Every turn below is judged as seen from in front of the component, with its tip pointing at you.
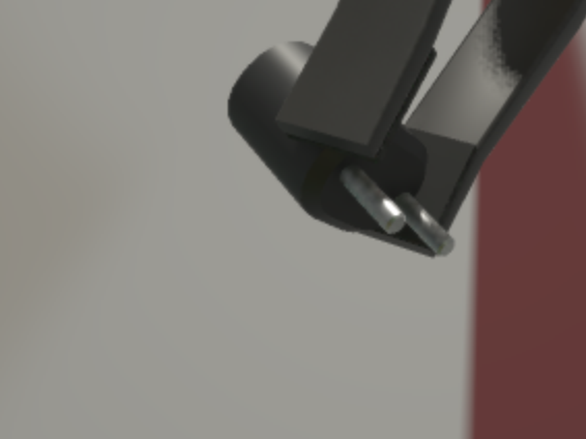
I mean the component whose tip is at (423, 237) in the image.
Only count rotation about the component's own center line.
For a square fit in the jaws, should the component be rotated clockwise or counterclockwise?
Clockwise
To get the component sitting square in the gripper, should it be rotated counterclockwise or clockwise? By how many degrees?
Clockwise, 17 deg
